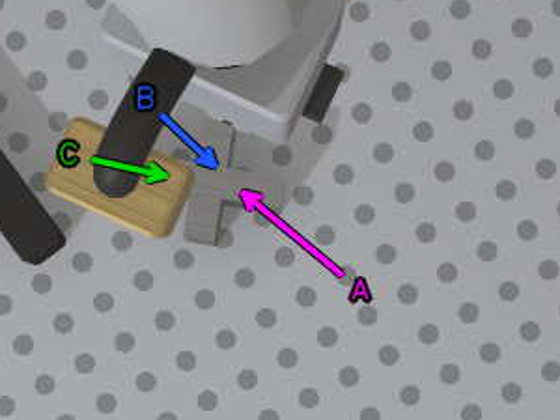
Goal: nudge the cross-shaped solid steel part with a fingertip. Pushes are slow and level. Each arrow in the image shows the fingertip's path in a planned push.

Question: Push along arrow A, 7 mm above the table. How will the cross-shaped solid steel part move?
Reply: It slides, and turns counterclockwise by about 20° (seen from above).
